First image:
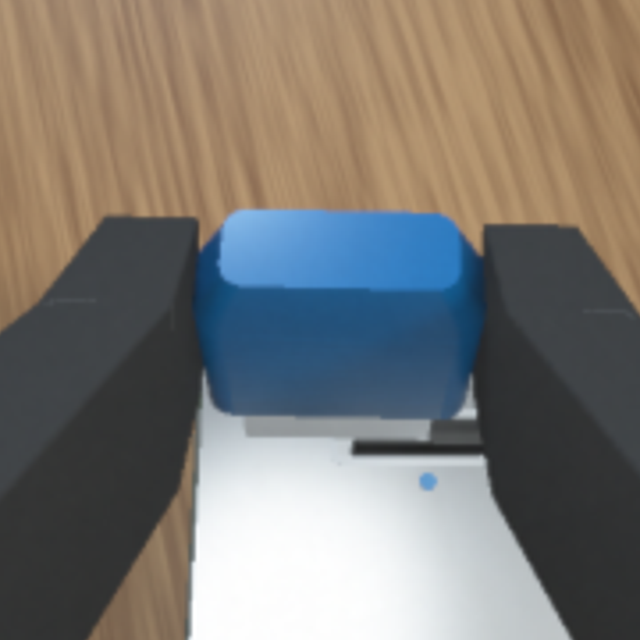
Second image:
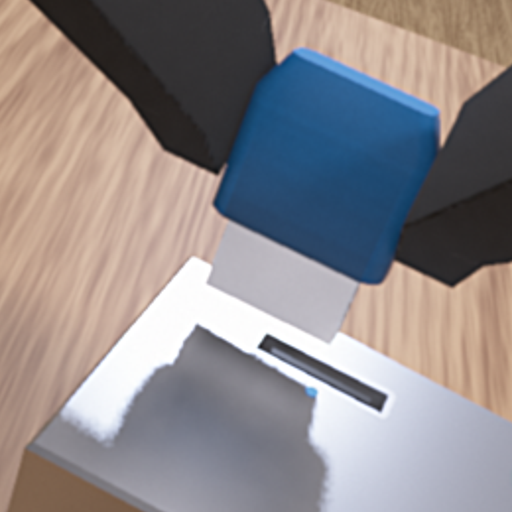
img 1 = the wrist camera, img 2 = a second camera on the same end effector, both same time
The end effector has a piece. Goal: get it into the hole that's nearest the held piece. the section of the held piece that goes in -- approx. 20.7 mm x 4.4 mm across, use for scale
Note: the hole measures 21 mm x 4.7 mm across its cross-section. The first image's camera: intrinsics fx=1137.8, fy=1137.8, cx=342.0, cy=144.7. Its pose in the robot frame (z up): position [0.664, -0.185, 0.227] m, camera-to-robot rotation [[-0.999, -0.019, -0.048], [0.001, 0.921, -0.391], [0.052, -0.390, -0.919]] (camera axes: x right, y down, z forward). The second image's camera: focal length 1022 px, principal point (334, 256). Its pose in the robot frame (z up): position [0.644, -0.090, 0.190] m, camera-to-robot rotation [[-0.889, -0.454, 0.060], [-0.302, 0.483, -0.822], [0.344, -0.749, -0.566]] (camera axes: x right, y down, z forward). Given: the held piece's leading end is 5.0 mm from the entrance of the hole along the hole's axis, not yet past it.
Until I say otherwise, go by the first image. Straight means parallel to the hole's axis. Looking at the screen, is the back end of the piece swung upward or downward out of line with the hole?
upward
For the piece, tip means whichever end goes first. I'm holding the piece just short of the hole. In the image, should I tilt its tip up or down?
Up
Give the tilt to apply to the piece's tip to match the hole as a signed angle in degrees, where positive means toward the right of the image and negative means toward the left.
-2°
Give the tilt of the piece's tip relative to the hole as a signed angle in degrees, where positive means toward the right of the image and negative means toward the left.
+2°
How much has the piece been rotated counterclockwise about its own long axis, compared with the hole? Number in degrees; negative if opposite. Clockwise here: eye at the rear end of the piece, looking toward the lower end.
-1
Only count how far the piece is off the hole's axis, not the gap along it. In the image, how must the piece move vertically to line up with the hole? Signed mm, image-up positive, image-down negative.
-0.9 mm
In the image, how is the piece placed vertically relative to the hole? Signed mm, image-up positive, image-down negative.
+0.9 mm
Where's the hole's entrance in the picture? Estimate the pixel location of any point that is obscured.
(426, 436)
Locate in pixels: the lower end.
(336, 420)
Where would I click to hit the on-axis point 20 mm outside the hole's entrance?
(449, 406)
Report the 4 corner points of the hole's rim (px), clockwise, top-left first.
(338, 416), (513, 417), (515, 457), (338, 456)
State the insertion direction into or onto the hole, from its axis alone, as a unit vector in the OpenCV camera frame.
[-0.05, 0.39, 0.92]
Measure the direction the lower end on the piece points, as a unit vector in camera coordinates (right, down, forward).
[-0.01, 0.61, 0.80]
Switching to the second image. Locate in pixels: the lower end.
(270, 311)
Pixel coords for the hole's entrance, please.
(322, 372)
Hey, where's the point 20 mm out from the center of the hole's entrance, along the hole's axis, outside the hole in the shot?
(371, 272)
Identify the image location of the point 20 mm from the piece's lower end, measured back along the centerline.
(320, 191)
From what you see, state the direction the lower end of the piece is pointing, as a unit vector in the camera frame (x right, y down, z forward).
[-0.38, 0.86, 0.34]
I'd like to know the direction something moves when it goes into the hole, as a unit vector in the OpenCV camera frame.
[-0.34, 0.75, 0.57]
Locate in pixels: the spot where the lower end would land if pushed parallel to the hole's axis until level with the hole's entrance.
(260, 334)
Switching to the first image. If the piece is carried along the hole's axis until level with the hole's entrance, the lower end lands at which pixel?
(334, 427)
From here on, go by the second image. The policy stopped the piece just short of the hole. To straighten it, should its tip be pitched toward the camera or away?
Its tip should be pitched away from the camera.
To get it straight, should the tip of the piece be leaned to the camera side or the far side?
Lean it 14° to the far side.
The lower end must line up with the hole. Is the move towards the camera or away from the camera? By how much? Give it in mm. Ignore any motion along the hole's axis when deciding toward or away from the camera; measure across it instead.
1.7 mm towards
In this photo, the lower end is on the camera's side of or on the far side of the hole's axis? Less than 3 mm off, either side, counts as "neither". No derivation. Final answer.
neither
